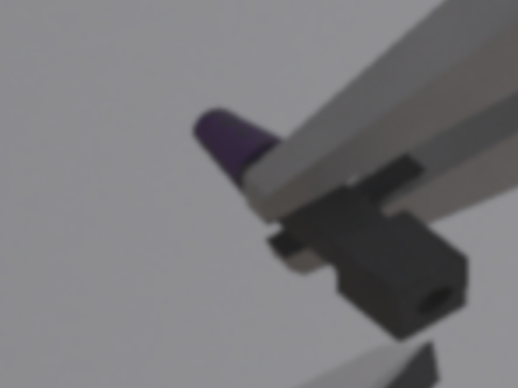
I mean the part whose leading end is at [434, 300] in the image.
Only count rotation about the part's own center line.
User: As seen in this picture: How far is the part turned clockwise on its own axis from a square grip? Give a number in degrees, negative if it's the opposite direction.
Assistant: 14
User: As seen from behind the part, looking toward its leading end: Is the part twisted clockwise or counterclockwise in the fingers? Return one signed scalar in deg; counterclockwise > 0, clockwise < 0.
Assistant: 14
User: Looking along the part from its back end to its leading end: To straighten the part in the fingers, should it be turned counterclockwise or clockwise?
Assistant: Clockwise
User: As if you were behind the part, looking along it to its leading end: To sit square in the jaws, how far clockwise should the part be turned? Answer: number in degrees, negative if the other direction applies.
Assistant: 14
